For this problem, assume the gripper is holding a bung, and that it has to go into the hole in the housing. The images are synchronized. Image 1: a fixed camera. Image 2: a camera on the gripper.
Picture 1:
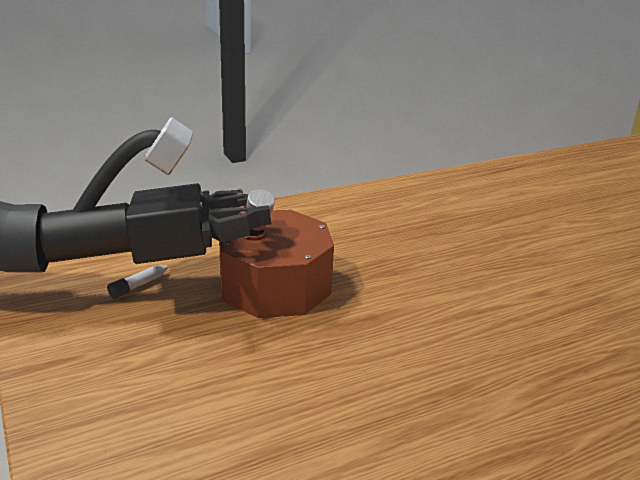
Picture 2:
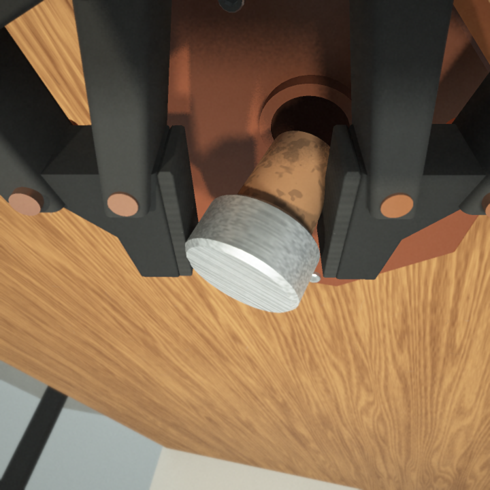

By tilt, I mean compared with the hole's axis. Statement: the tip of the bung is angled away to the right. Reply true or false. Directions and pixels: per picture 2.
true
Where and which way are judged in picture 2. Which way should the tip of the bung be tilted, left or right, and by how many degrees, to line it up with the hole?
Left, 14 degrees
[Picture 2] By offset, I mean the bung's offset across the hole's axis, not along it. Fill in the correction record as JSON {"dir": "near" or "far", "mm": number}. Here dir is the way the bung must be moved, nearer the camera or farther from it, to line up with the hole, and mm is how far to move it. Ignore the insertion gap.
{"dir": "near", "mm": 2}
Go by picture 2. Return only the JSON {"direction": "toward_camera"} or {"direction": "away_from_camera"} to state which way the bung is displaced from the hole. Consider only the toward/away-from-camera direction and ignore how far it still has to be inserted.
{"direction": "away_from_camera"}
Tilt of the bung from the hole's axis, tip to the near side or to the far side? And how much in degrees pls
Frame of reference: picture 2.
Near side, 9°
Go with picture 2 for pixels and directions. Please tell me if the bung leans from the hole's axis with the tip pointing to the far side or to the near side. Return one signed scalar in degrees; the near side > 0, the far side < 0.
9
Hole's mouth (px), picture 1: [254, 231]
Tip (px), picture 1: [256, 224]
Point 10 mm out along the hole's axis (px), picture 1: [254, 221]
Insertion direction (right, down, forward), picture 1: [-0.04, 0.87, 0.50]
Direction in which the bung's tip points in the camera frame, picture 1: [-0.22, 0.71, 0.67]
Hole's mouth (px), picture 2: [309, 130]
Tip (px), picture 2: [304, 158]
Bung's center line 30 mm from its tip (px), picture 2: [239, 277]
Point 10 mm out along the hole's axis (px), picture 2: [303, 162]
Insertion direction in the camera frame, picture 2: [0.22, -0.79, 0.56]
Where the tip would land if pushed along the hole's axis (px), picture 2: [309, 138]
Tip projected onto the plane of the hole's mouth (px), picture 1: [256, 231]
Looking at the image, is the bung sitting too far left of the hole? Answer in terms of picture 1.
No
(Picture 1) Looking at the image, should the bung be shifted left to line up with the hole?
Yes
